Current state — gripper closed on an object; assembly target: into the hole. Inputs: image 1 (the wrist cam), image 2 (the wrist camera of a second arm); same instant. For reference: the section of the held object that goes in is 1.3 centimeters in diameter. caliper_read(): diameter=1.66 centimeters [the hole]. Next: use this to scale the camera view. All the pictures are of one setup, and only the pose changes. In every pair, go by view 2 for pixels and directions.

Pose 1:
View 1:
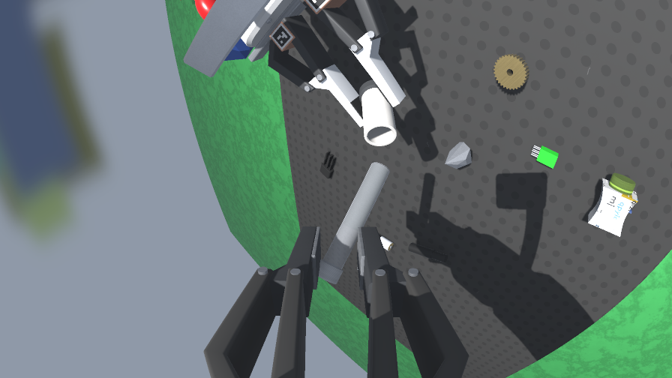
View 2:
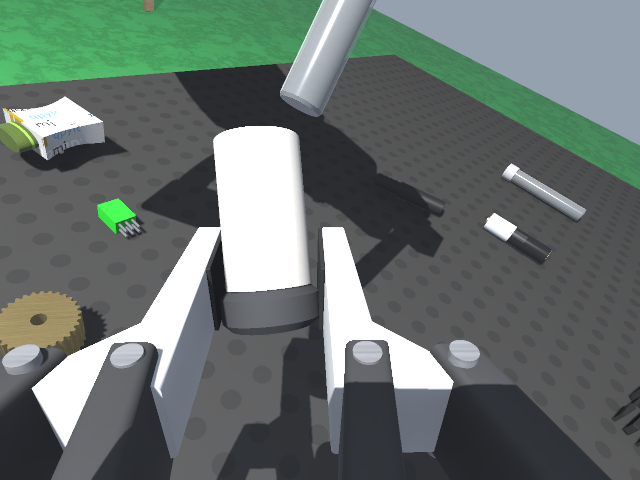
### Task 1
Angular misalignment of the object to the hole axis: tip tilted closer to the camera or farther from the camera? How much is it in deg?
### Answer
Farther, 10°
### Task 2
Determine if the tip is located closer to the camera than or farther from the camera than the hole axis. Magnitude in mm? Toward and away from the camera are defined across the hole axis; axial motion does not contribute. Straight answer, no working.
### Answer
Farther, 12.0 mm
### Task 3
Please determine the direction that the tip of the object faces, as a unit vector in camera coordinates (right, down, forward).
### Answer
[-0.45, 0.89, 0.10]
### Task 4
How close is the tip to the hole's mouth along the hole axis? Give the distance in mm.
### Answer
12.0 mm

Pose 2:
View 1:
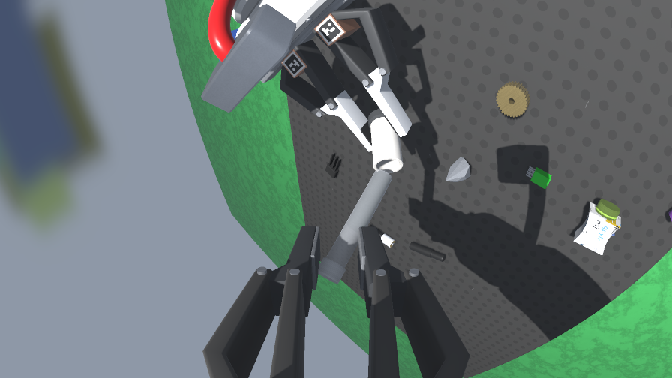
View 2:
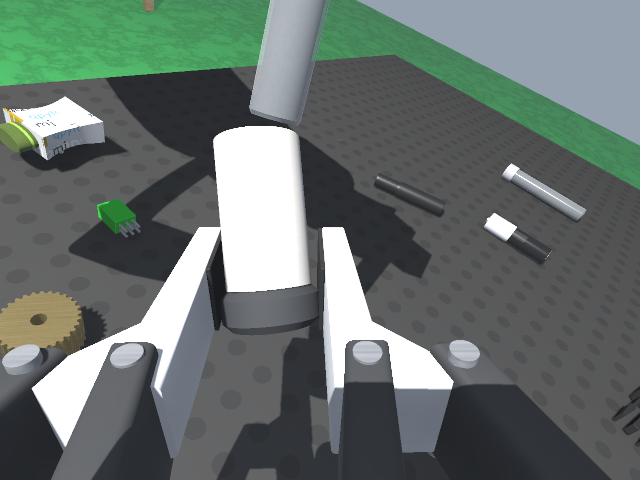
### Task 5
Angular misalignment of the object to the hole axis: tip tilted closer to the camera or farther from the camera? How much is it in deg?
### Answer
Farther, 23°
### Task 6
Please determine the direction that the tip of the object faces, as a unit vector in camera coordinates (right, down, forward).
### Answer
[-0.26, 0.91, 0.32]
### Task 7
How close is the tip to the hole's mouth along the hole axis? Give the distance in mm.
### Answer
4.7 mm
